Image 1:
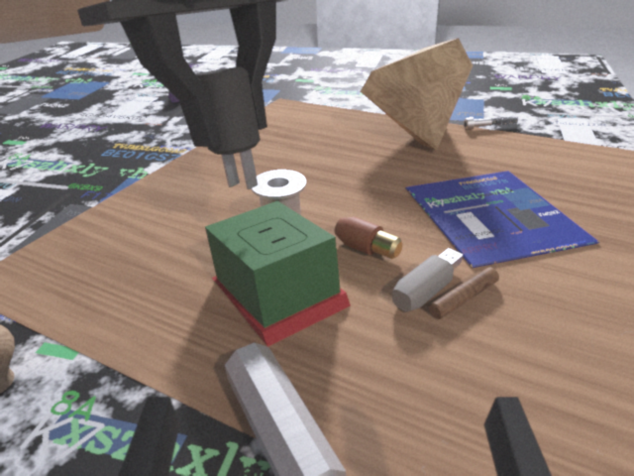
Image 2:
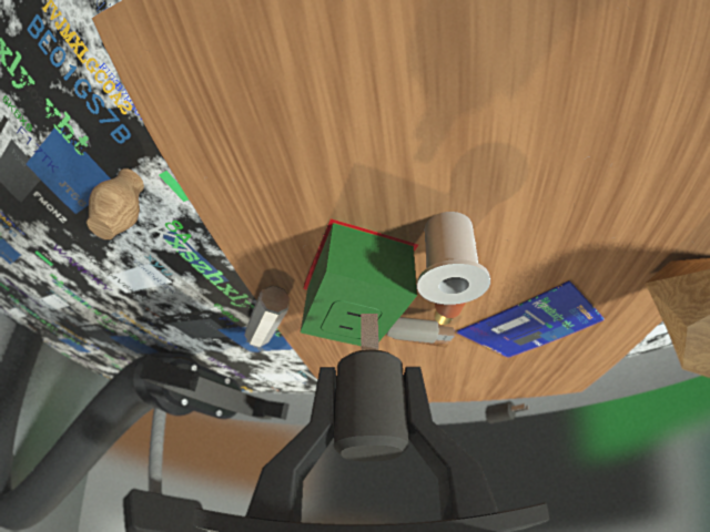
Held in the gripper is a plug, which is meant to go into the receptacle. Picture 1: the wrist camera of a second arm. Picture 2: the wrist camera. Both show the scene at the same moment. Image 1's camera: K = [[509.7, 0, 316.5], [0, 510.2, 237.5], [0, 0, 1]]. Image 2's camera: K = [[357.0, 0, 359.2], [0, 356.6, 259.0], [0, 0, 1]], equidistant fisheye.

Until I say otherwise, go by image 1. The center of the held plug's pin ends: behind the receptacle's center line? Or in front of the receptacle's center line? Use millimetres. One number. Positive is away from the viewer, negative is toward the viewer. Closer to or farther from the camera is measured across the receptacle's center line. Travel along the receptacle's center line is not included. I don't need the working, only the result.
23.2
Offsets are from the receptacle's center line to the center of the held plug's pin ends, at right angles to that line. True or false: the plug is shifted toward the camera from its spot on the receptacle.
False
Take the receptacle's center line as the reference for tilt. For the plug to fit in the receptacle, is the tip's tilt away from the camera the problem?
No
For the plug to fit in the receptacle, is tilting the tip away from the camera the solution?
Yes
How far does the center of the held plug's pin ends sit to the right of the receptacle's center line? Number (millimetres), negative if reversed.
-9.1
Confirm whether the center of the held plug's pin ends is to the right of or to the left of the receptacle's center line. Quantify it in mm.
9.1 mm left
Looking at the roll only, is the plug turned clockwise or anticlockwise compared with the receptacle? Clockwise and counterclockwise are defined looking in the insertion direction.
Anticlockwise
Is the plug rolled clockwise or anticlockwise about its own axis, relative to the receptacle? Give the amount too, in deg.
20 degrees anticlockwise
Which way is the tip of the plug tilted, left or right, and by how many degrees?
Right, 2 degrees
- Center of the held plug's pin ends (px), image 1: [243, 186]
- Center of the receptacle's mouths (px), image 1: [271, 235]
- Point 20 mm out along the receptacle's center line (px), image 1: [265, 194]
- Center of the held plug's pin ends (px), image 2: [368, 324]
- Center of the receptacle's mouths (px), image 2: [349, 321]
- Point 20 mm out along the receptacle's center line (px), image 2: [347, 358]
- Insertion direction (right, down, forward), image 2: [0.04, -0.73, 0.68]
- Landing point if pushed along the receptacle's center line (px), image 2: [370, 292]
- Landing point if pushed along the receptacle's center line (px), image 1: [248, 216]
